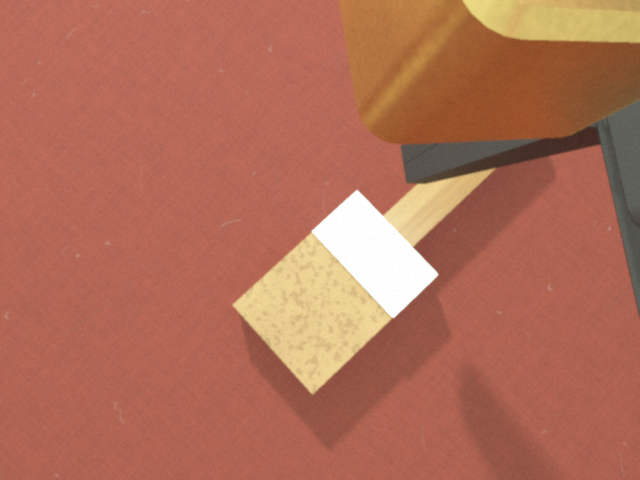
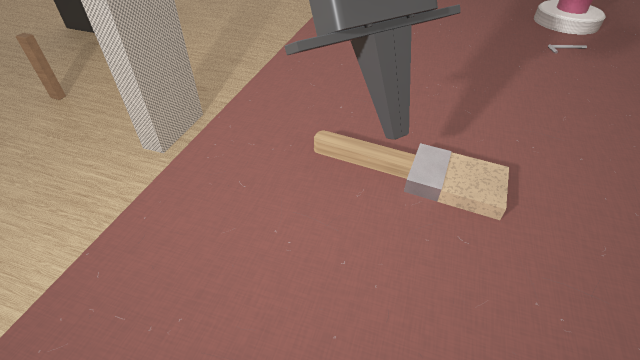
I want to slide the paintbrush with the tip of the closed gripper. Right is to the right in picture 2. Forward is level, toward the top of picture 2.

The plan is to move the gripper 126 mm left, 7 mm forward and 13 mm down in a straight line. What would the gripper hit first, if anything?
Nothing
